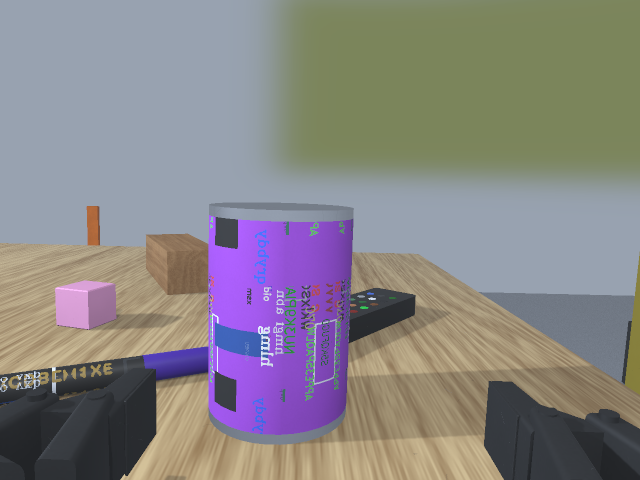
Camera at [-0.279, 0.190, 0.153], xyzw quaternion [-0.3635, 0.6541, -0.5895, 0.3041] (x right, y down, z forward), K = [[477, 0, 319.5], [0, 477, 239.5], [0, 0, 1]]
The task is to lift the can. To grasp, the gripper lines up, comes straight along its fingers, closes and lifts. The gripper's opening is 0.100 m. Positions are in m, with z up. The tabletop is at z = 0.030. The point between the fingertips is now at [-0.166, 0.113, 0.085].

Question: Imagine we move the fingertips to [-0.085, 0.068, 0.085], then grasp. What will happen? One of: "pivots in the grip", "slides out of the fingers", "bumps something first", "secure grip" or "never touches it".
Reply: slides out of the fingers

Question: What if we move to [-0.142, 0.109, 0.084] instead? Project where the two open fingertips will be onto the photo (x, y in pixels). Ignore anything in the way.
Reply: [149, 376] and [435, 386]

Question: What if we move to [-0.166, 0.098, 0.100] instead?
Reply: [203, 345] and [519, 356]
